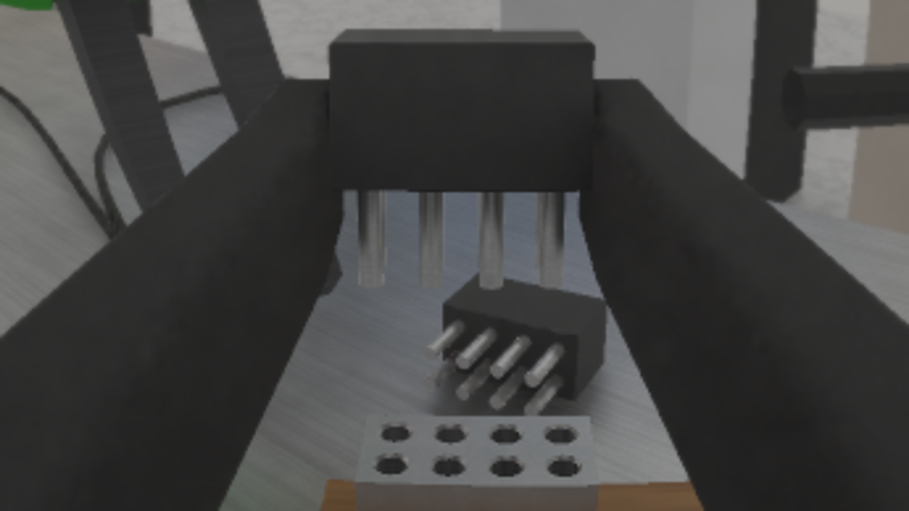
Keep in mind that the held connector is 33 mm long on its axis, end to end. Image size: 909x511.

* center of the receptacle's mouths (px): [477, 449]
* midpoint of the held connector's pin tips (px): [460, 275]
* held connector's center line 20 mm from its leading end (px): [461, 132]
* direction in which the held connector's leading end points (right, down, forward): [0.00, 1.00, 0.10]
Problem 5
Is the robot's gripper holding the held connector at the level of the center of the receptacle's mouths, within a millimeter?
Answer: no
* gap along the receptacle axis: 25.5 mm
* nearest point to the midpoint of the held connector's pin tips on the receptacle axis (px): [479, 293]
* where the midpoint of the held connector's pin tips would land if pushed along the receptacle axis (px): [461, 428]
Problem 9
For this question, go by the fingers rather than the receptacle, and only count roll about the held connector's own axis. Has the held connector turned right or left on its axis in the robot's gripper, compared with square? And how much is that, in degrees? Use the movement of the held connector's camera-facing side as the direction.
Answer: 0°
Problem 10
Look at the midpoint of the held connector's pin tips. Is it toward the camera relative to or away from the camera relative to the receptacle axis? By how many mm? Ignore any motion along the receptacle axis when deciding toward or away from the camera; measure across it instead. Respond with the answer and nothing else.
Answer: 5.4 mm away
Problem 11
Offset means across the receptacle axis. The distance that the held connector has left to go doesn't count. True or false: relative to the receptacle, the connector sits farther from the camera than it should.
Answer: True
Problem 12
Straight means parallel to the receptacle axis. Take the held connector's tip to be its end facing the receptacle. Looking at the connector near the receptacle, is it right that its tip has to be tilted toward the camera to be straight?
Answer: No
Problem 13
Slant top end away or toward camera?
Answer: toward
